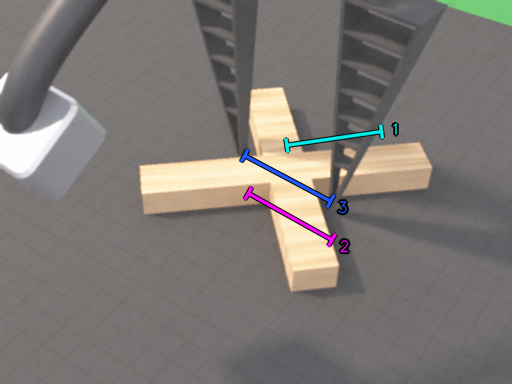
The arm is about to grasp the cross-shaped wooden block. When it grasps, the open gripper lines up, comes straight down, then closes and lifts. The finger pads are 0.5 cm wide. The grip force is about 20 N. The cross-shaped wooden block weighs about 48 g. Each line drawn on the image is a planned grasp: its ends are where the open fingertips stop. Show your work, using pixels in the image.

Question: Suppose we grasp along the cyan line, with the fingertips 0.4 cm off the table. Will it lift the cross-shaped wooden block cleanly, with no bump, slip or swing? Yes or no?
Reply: Open fingertips: [286, 145] and [381, 131]
Way in: a finger hits the cross-shaped wooden block at [288, 134].
Answer: No
